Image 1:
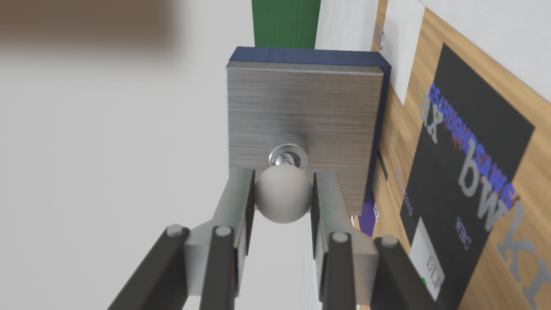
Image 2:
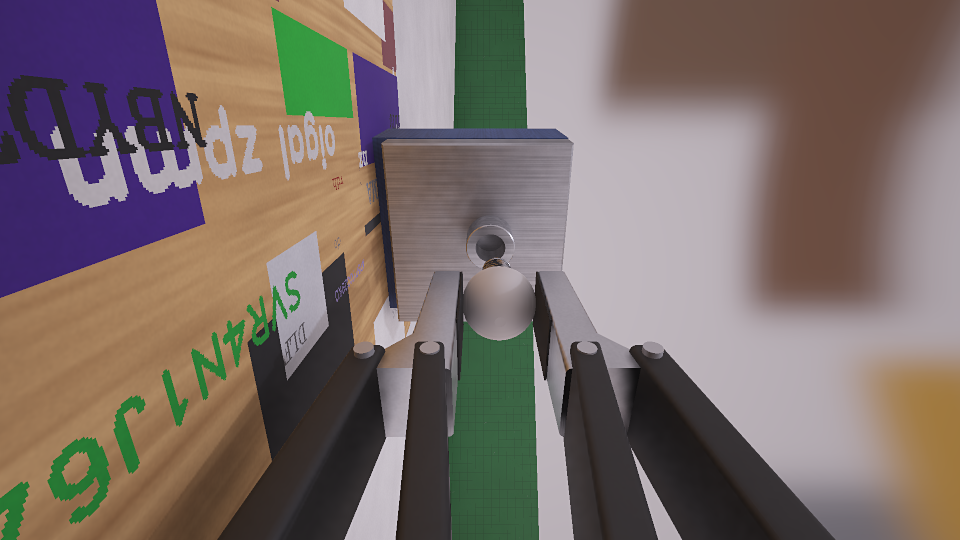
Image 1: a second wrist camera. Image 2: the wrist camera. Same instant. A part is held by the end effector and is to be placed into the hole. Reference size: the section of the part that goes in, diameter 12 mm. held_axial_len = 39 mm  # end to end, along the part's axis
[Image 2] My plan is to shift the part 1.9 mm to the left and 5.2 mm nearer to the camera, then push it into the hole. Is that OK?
Yes. It's already straight, so go ahead.
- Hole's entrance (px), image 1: (288, 162)
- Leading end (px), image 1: (284, 163)
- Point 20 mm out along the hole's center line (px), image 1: (288, 181)
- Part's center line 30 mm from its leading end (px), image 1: (283, 197)
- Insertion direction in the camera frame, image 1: [0.04, -0.45, 0.89]
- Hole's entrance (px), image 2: (490, 248)
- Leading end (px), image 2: (496, 270)
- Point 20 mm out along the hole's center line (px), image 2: (491, 268)
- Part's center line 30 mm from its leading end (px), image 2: (499, 307)
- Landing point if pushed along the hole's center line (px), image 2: (495, 259)
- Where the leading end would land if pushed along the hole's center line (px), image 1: (284, 153)
